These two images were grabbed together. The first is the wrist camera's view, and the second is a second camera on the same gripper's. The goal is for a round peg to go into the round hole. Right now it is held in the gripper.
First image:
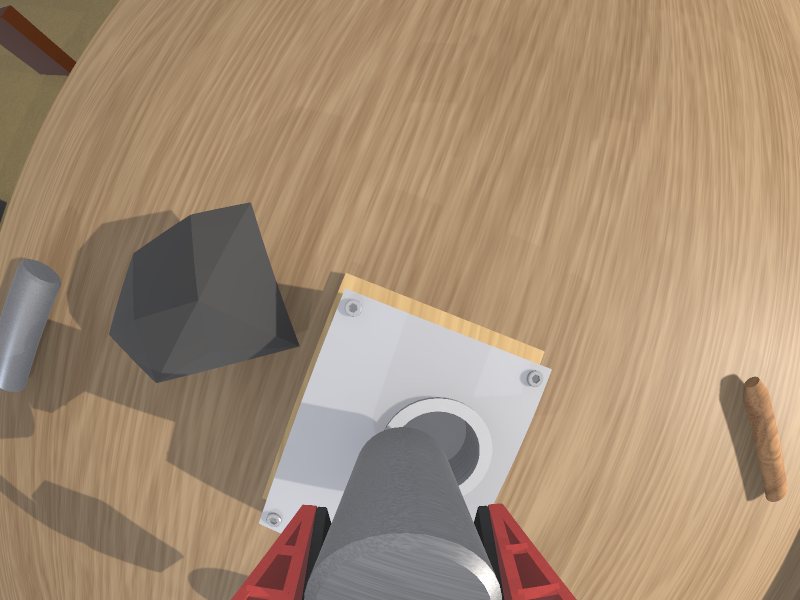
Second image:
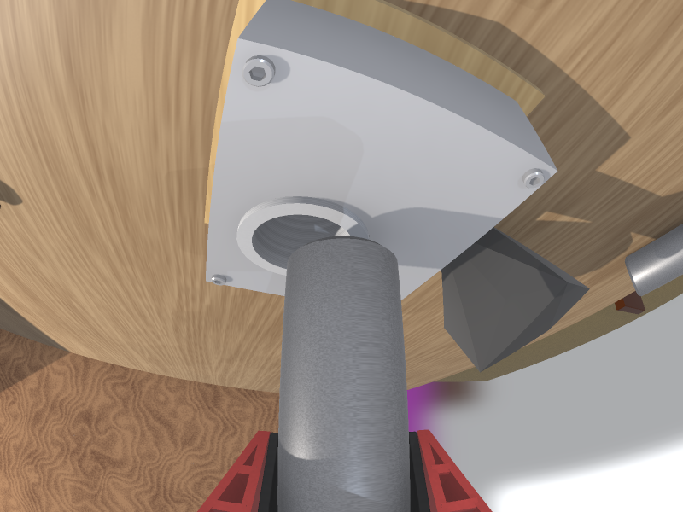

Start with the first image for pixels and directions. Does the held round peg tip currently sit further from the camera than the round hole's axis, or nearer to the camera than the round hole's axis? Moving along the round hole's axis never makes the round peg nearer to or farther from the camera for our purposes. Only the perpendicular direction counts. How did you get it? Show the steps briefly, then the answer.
The first image: tip at (402,469), round hole at (436,453)
The second image: tip at (342,261), round hole at (302,246)
Let g be the gap along the axis, d the offset away from the first image's camera, and s the offset to the right in the first image
s ≈ -12.8 mm
In the first image it looks 2.1 mm out along the axis: 0.34 g + 0.93 d + 0.12 s = 2.1
In the second image it looks 3.3 mm out along the axis: 0.84 g - 0.52 d + 0.16 s = 3.3
Solving: g = 7.2 mm, d = 1.3 mm
So: further
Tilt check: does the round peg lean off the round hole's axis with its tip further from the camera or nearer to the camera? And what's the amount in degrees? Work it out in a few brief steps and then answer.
If it were straight, the round peg would be seen about 21° from end-on
It's seen about 18° from end-on
Its tail end leans 21 - 18 = 3° nearer to the camera, so its tip points further from the camera
So: further, 3°
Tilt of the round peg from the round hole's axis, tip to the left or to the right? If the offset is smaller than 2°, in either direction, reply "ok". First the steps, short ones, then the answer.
Tip at (402,469)
50 mm back along its center line: (402,536)
If it were straight, that would be at (404,545)
The difference has a component of 0.3 px to the left
At about 4.47 px/mm, that's 0.3 / 4.47 = 0.1 mm
Its tail end leans asin(0.1 / 50) = 0° that way
So: ok
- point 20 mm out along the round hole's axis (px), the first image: (442,473)
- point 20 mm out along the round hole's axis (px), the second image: (298,306)
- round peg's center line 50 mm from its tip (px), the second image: (343,442)
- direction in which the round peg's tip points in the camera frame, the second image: [0.00, -0.88, 0.48]
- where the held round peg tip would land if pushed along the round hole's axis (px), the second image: (342,240)
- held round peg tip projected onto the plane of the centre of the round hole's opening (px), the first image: (402,462)
